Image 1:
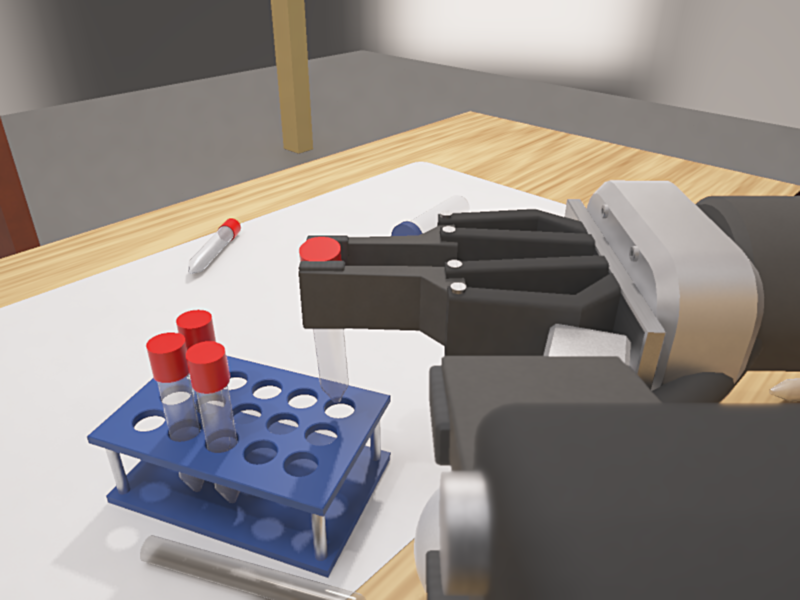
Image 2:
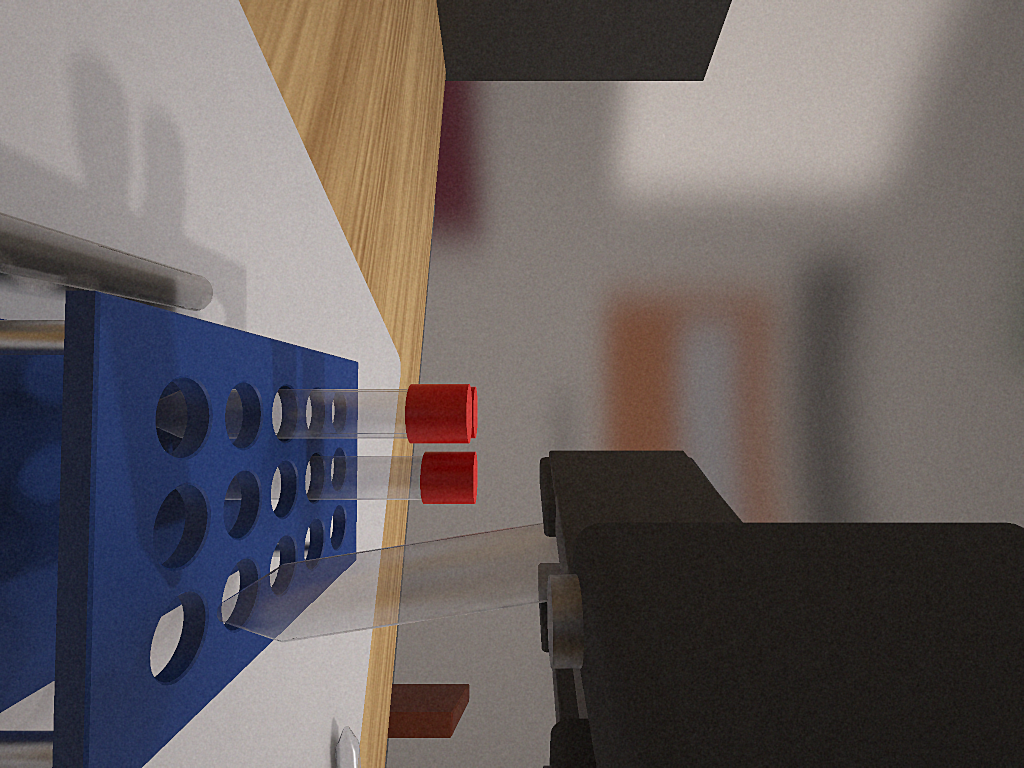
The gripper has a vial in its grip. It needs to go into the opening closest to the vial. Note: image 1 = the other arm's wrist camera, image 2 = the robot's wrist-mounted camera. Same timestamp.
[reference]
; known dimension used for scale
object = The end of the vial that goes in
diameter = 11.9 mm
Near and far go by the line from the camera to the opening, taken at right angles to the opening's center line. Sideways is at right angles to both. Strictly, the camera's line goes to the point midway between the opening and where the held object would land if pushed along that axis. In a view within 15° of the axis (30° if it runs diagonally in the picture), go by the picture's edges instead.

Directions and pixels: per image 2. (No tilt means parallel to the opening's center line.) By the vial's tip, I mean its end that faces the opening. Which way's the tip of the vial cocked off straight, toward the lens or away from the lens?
Away

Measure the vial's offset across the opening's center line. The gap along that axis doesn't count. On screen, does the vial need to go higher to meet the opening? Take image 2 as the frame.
No

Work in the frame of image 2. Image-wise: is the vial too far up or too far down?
Too far up

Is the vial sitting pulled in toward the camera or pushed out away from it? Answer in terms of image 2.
Pulled in toward the camera, 3 mm.

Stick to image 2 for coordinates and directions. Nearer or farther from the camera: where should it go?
farther

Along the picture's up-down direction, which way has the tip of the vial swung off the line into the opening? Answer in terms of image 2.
Downward

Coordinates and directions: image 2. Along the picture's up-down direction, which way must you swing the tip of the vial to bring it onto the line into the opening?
Upward
